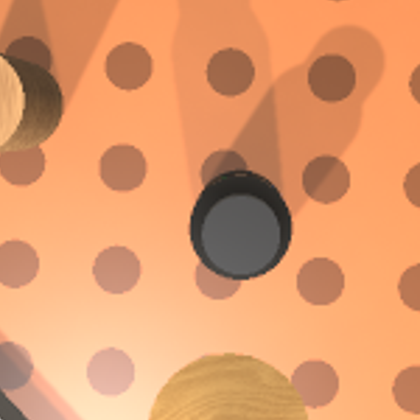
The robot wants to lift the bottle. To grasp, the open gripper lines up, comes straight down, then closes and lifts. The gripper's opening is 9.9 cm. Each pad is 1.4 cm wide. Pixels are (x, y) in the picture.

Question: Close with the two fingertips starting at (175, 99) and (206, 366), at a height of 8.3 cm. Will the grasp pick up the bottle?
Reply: No
